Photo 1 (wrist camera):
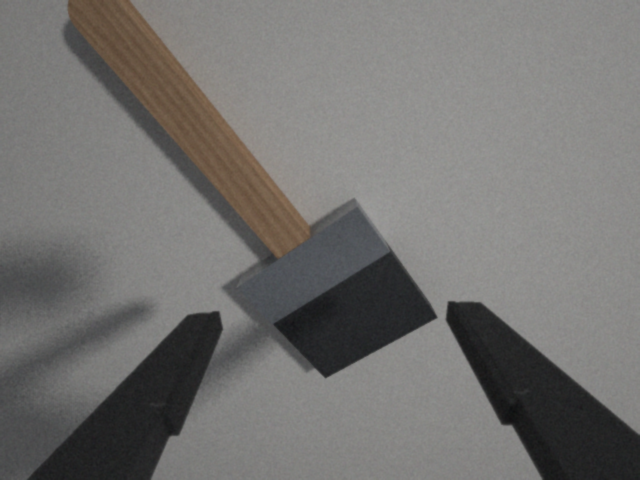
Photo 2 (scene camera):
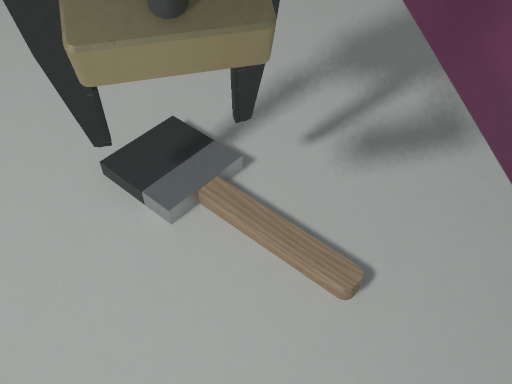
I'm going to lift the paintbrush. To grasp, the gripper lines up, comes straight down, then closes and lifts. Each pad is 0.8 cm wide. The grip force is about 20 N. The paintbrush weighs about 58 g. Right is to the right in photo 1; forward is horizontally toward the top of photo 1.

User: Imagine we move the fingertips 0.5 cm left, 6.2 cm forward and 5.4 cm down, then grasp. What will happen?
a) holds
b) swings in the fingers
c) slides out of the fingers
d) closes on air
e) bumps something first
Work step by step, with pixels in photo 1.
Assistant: Open fingertips: [228, 109] and [411, 99]
Their height above the table: 0.3 cm
Way in: a finger hits the paintbrush at [215, 120].
Answer: e

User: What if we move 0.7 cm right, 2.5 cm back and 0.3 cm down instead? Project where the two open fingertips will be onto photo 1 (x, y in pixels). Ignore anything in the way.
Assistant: [251, 370] and [453, 362]

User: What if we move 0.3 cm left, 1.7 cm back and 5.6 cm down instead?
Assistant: [250, 278] and [396, 271]
